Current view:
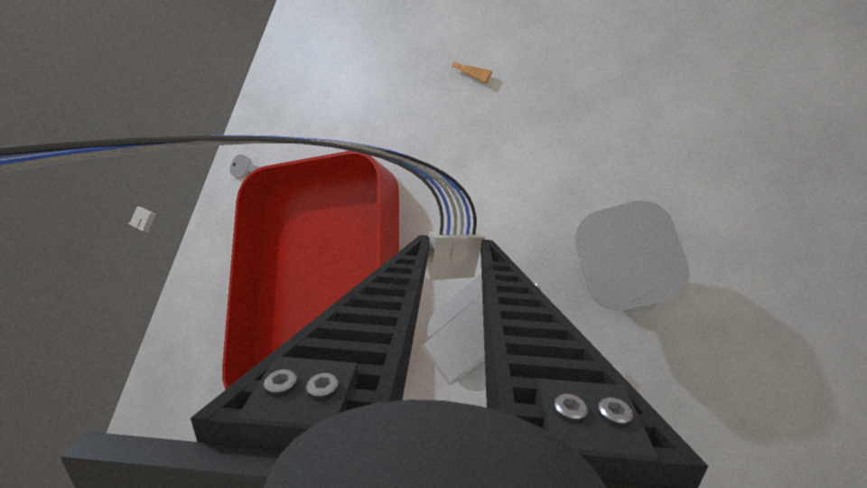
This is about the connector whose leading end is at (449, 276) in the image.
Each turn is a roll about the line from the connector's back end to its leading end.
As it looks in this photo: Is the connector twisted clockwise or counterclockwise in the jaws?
counterclockwise
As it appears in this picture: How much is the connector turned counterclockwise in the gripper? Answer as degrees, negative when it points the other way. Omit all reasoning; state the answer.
+29
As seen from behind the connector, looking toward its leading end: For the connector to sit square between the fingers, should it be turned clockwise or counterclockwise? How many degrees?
29° clockwise
